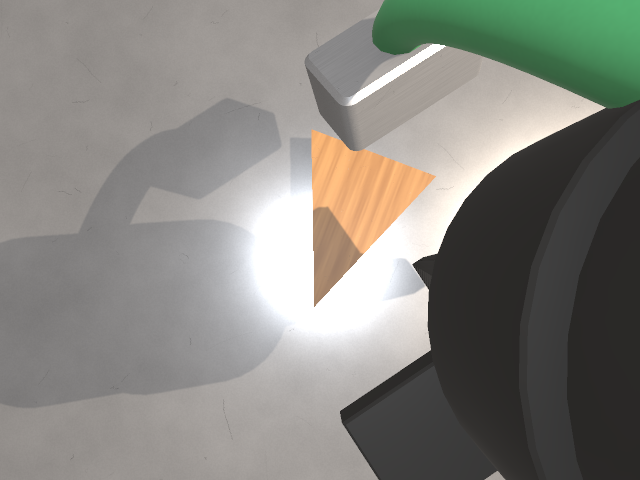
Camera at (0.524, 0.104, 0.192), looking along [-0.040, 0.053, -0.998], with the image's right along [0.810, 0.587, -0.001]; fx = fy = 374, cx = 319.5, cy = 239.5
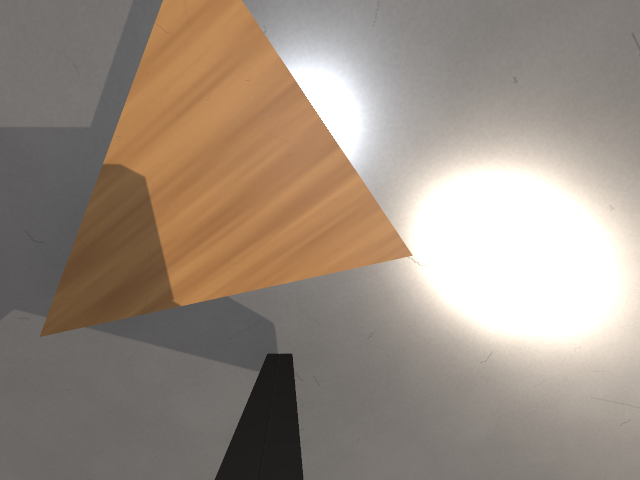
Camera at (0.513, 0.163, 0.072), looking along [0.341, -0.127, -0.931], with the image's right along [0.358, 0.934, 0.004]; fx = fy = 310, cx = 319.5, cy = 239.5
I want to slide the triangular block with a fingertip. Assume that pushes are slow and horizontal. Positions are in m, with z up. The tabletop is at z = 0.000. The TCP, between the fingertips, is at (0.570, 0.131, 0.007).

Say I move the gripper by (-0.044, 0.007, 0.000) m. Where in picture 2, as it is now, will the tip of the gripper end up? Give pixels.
(232, 218)

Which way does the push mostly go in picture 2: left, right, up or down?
up

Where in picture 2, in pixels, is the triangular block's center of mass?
(220, 197)

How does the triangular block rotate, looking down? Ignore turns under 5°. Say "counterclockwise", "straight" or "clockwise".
straight
